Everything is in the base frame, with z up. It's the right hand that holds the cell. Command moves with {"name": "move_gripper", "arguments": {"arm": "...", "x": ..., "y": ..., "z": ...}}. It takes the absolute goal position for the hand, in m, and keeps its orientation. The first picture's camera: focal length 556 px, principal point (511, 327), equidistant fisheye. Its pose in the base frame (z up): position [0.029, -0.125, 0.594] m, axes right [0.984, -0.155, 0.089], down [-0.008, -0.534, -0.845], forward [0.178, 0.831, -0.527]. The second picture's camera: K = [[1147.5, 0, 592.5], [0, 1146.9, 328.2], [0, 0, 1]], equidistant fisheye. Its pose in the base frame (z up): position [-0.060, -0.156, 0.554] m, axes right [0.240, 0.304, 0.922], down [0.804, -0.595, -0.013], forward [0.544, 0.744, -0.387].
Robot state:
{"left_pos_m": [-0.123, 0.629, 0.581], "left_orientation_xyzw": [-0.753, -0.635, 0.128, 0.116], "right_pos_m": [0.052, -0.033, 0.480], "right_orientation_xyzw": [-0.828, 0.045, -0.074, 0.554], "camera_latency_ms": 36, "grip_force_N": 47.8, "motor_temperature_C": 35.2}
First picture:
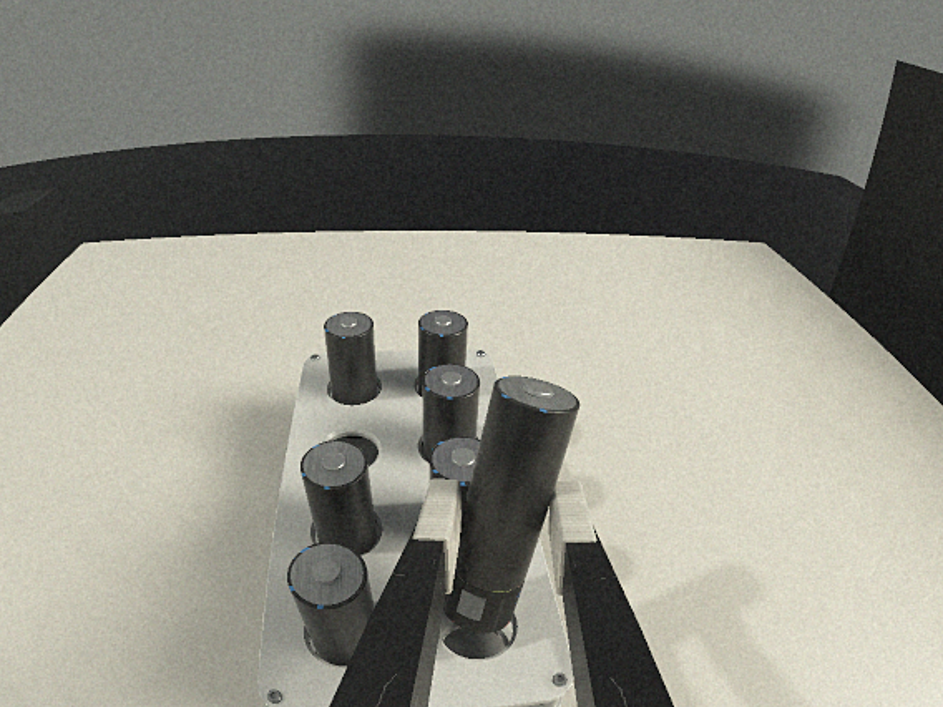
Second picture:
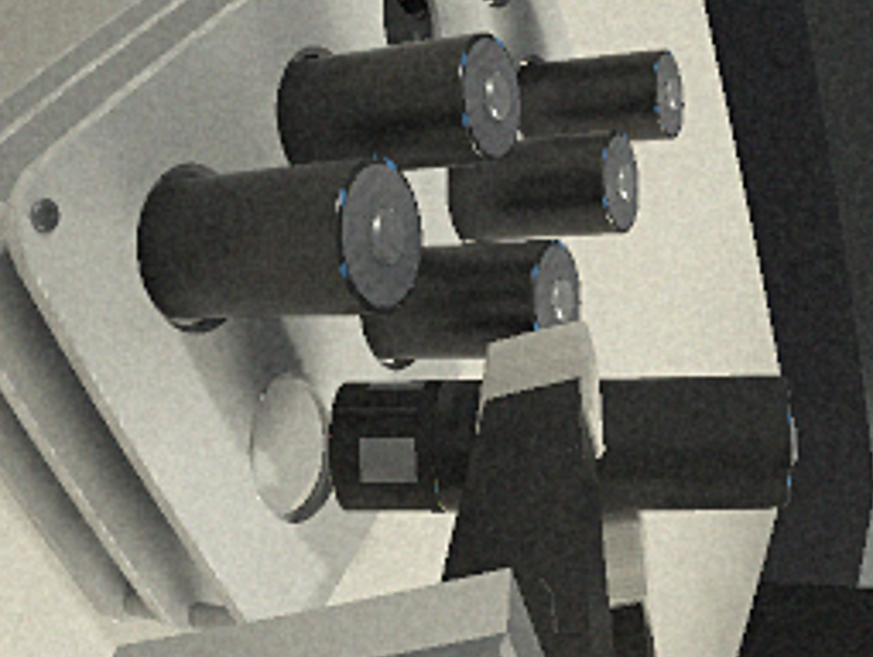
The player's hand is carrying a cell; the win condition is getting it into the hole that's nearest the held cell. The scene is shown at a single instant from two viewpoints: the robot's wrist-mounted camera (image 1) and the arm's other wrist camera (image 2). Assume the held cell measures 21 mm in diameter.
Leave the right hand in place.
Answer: {"name": "move_gripper", "arguments": {"arm": "right", "x": 0.052, "y": -0.033, "z": 0.480}}
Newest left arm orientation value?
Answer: [-0.753, -0.635, 0.128, 0.116]
